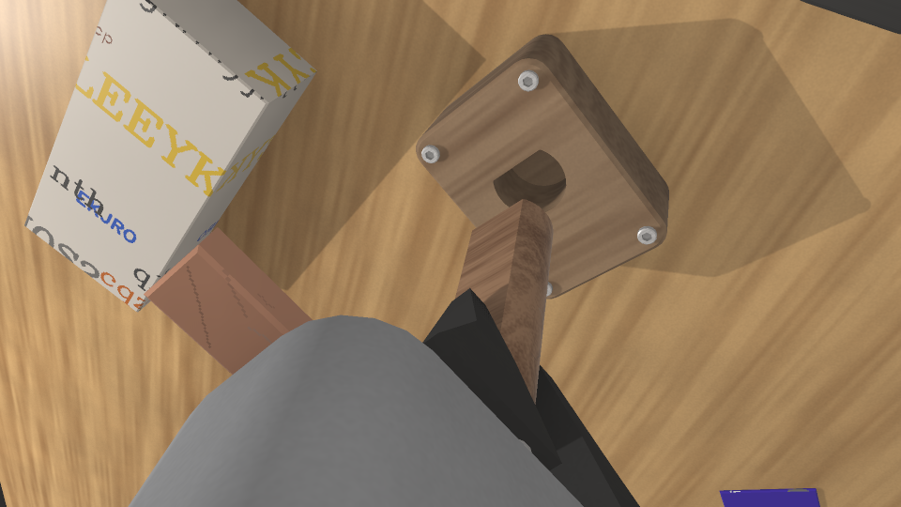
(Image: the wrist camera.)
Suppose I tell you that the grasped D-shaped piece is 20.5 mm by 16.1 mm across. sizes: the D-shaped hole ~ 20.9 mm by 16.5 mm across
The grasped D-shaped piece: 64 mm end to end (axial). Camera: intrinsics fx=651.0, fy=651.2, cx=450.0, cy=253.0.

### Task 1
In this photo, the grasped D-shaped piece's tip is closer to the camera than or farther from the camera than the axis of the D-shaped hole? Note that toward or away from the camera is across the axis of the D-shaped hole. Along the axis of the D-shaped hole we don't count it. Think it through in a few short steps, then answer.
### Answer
Tip at [512, 230], D-shaped hole at [529, 181]
Gap along the axis ≈ 24.9 mm
Pushed straight in, it lands at [531, 186]
Its miss has a component of 3.2 px farther from the camera
Scale that way ≈ 3.16 px/mm
Offset = 3.2 / 3.16 = 1.0 mm
Final answer: Farther
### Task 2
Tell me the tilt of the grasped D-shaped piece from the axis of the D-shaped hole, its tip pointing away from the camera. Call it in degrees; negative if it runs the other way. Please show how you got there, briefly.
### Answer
Tip at [512, 230]
30 mm back along its center line: [496, 315]
If it were straight, that would be at [481, 299]
The difference has a component of 10.0 px farther from the camera
At about 3.57 px/mm, that's 10.0 / 3.57 = 2.8 mm
Its back end leans asin(2.8 / 30) = 5° that way, so its tip points closer to the camera
Final answer: -5
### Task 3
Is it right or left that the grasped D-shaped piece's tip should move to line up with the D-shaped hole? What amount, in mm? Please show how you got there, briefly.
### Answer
Tip at [512, 230], D-shaped hole at [529, 181]
Gap along the axis ≈ 24.9 mm
Pushed straight in, it lands at [531, 186]
Its miss has a component of 3.9 px right
Scale that way ≈ 3.56 px/mm
Offset = 3.9 / 3.56 = 1.1 mm
Final answer: Left, 1.1 mm
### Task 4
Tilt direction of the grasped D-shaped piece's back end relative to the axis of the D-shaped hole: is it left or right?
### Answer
Right
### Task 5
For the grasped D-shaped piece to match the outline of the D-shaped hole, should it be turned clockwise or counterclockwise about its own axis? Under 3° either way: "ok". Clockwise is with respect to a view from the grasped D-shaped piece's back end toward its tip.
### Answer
ok
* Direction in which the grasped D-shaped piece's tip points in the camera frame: [0.18, -0.65, 0.74]
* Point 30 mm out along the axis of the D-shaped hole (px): [504, 235]
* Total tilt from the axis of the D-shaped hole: 10°
